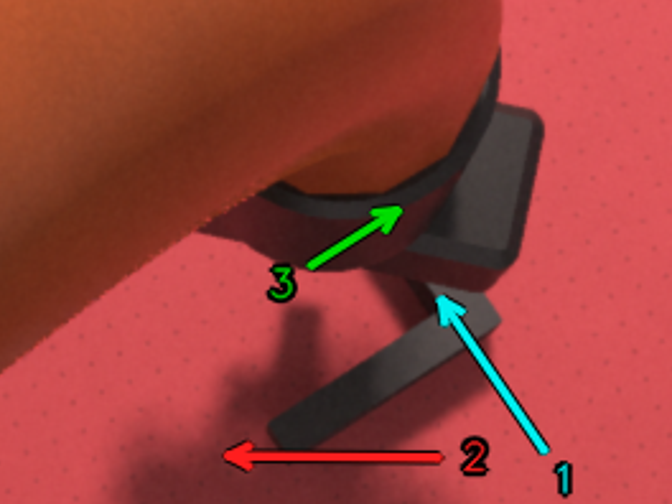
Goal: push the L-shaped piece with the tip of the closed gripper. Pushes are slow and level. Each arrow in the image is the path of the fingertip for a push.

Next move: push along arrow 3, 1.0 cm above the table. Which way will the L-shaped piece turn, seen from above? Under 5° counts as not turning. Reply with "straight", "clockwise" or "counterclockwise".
clockwise
